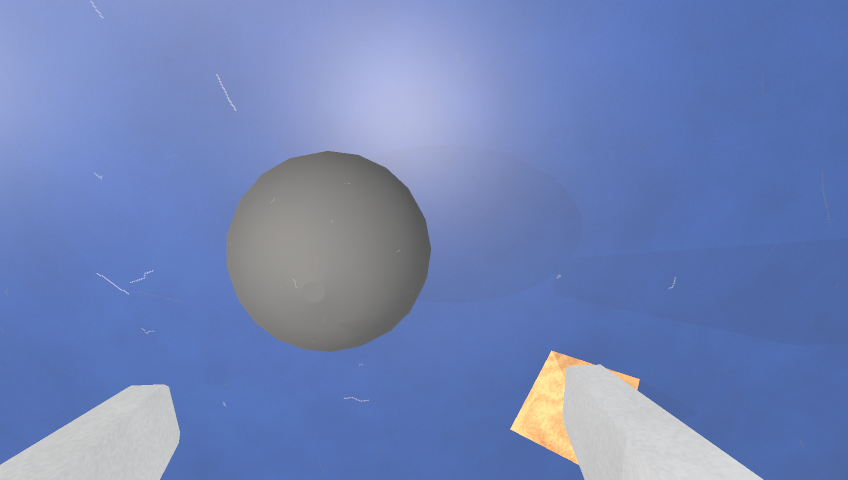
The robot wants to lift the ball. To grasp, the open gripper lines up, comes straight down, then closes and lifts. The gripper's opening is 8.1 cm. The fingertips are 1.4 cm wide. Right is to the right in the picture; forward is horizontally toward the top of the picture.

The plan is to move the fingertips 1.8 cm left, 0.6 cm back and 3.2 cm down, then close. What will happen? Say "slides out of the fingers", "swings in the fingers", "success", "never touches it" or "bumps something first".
slides out of the fingers

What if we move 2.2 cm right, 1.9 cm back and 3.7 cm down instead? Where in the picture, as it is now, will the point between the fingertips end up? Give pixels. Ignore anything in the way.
(455, 371)

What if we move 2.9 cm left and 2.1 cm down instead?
(260, 349)
